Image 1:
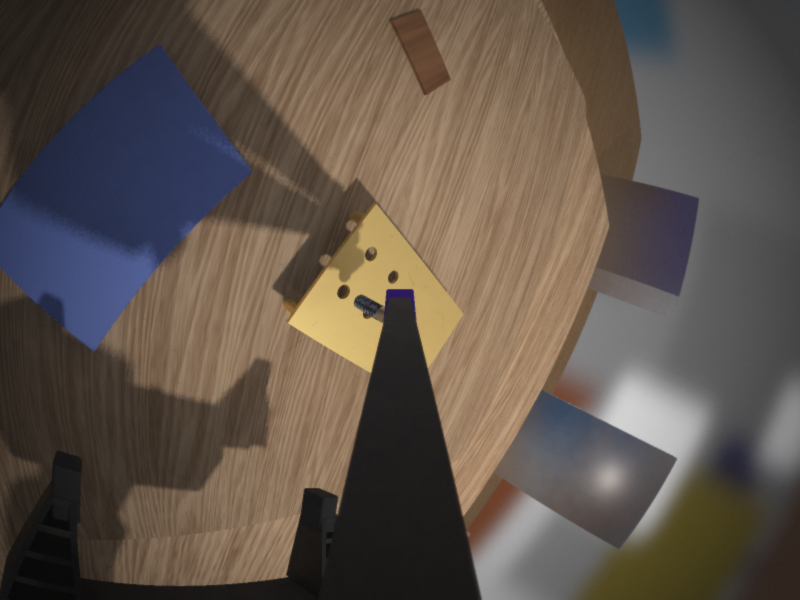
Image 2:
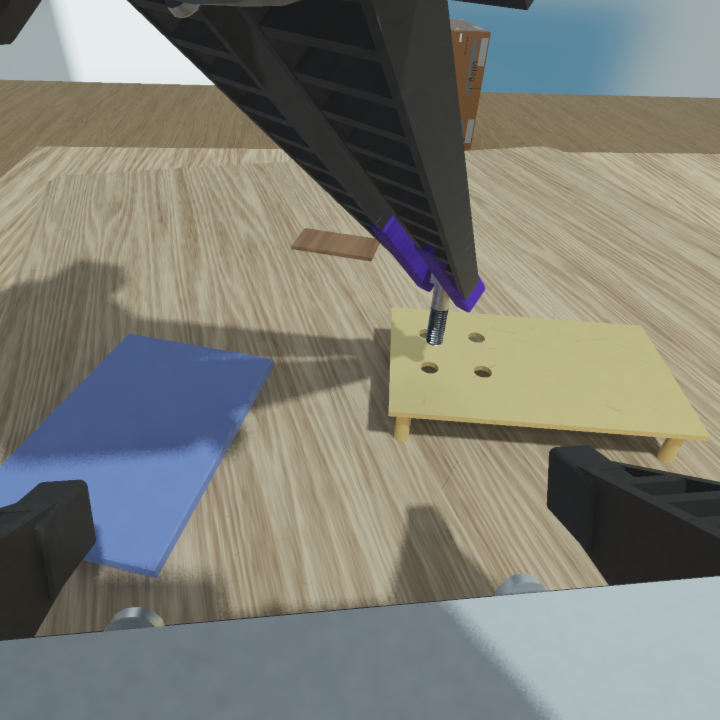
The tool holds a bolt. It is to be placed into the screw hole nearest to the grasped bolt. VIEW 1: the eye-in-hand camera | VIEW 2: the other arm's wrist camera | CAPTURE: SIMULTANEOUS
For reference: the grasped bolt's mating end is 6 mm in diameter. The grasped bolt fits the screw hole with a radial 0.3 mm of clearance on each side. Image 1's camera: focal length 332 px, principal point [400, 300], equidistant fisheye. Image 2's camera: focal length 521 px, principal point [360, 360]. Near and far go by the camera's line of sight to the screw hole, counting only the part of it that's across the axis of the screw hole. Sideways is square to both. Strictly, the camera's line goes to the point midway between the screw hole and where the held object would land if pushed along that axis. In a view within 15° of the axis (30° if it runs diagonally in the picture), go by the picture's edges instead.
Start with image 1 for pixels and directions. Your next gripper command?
It's lined up and straight, so guide it straight in.
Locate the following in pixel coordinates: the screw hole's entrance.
[343, 291]
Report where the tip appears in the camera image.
[359, 301]
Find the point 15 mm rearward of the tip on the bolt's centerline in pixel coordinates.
[383, 314]
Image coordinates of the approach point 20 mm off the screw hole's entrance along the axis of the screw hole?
[372, 307]
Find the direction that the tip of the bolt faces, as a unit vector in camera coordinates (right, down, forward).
[-0.66, -0.32, 0.68]
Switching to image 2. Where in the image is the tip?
[434, 341]
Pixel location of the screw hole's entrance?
[429, 367]
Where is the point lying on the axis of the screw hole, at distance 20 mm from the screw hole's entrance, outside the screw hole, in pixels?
[437, 321]
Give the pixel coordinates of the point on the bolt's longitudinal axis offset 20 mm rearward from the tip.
[442, 290]
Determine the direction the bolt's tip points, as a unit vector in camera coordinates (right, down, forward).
[-0.05, 0.78, 0.63]
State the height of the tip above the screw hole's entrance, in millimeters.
11.8 mm
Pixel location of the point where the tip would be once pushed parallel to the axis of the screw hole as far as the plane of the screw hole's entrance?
[429, 367]
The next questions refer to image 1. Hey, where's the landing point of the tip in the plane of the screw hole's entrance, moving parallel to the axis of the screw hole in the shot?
[343, 292]
